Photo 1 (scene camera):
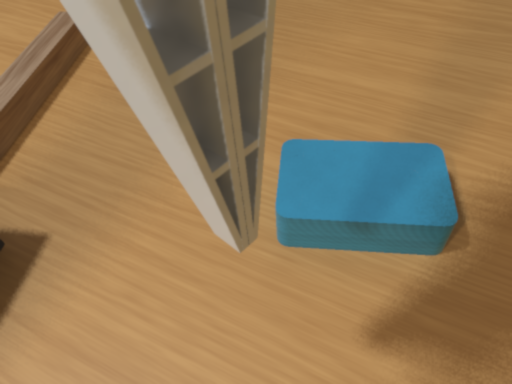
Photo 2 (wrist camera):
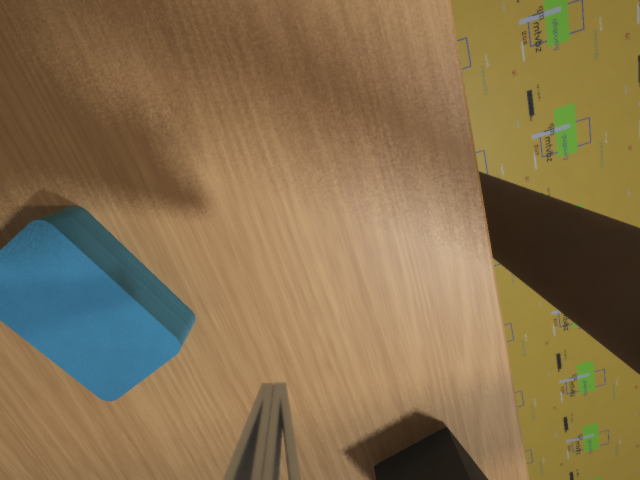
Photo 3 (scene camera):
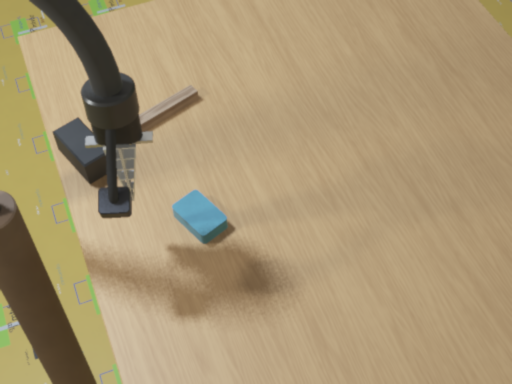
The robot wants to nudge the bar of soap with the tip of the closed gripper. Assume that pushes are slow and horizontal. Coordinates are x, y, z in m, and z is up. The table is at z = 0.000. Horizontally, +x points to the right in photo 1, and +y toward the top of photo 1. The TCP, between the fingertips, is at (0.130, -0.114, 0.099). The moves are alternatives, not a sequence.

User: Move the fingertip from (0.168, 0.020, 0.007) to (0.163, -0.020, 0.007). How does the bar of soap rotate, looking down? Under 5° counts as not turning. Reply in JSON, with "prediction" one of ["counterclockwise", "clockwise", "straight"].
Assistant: {"prediction": "counterclockwise"}

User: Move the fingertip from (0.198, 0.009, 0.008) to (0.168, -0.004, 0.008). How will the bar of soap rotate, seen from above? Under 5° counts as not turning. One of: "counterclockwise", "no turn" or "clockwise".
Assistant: counterclockwise

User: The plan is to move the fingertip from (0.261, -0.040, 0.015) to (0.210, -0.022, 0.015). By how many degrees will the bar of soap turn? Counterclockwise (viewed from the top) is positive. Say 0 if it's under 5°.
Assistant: 12

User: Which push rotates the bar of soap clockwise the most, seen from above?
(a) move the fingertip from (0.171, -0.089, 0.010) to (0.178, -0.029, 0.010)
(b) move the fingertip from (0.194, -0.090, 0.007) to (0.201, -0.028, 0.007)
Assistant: (a)

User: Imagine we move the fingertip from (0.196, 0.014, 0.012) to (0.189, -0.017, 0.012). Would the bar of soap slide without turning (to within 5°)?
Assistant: Yes.

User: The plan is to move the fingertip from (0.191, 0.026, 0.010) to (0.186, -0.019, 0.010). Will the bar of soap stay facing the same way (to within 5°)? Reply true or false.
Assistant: true

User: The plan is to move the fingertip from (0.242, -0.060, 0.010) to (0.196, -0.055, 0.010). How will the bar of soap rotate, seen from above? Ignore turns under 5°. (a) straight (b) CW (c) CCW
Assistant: b

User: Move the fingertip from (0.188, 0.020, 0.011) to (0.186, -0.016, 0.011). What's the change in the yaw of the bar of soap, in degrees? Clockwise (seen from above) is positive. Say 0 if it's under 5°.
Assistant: 0

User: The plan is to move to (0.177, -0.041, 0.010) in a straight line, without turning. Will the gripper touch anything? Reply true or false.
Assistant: true

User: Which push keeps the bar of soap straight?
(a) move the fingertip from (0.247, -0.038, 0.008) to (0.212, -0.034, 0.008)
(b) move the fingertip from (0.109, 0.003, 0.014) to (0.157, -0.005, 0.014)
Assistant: (a)

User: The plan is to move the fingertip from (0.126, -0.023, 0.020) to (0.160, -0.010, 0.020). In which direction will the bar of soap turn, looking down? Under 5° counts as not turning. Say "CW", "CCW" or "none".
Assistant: CW

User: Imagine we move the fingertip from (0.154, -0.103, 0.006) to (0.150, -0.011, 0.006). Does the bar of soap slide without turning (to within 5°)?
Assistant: No.
